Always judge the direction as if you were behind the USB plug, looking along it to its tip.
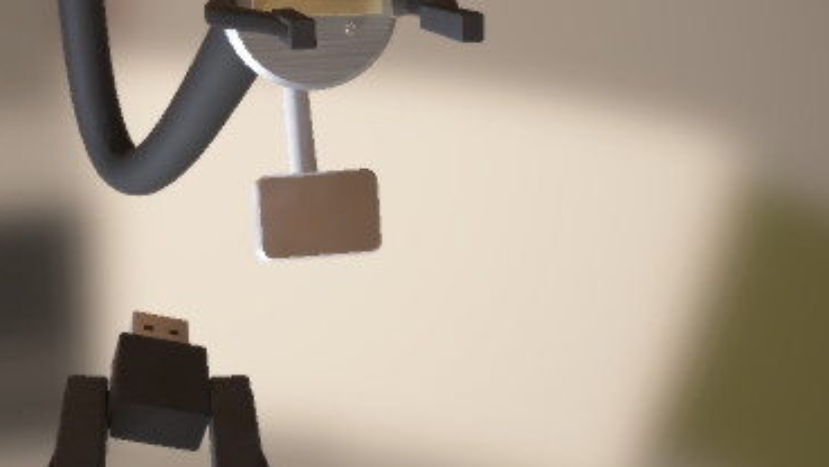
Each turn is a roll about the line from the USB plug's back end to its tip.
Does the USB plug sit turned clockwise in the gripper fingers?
yes
